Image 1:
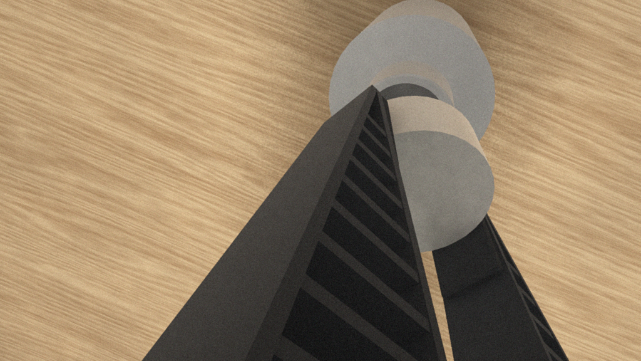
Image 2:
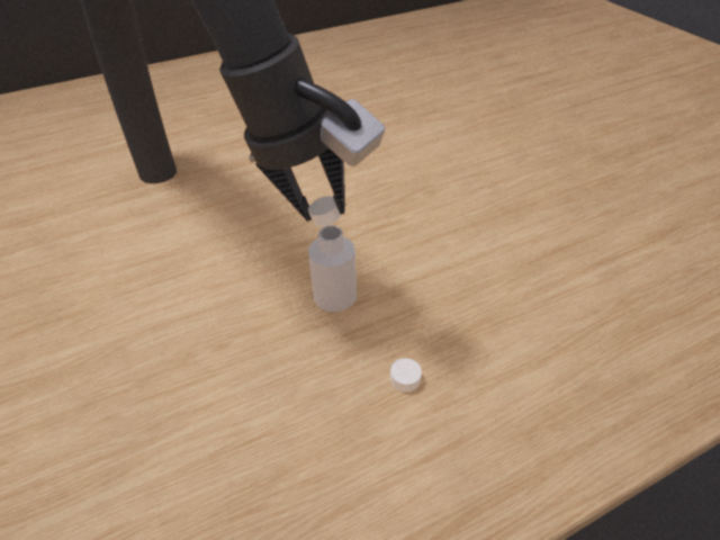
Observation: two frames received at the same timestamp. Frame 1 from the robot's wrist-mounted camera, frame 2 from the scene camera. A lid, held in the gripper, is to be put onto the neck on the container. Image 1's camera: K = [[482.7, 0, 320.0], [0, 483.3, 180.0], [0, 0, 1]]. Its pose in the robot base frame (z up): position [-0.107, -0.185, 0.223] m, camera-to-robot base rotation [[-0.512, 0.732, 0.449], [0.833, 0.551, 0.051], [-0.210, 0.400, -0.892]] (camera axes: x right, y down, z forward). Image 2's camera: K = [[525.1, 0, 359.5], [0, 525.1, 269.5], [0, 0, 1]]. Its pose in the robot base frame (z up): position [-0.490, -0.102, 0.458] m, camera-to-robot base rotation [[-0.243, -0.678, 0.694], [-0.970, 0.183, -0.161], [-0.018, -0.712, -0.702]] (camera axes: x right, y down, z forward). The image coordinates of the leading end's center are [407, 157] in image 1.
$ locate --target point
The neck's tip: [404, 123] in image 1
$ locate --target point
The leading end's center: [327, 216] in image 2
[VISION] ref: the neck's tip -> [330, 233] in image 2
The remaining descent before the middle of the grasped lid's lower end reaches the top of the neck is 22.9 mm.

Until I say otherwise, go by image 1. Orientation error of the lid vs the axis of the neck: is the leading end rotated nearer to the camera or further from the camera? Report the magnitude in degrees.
Nearer, 11 degrees
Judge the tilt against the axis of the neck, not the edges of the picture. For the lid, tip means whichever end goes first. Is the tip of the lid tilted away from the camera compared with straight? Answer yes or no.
no
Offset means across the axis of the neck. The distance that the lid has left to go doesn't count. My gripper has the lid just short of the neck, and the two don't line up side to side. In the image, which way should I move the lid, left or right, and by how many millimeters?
Left, 1.9 mm
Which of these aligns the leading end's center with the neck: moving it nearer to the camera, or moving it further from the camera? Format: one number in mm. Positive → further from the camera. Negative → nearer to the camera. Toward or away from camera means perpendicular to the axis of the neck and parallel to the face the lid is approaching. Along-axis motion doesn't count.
-0.7
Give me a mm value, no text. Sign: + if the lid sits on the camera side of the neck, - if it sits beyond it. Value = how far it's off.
-0.7
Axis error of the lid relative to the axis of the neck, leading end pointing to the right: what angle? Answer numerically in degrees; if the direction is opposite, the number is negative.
-11
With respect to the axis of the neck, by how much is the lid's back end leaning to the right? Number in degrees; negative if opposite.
11
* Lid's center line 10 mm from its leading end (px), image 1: [412, 184]
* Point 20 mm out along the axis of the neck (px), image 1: [399, 149]
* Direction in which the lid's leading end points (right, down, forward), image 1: [0.03, -0.58, 0.81]
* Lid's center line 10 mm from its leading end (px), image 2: [324, 209]
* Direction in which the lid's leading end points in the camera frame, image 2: [0.28, 0.69, 0.66]
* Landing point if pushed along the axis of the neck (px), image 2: [328, 233]
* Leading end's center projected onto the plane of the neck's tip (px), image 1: [411, 127]
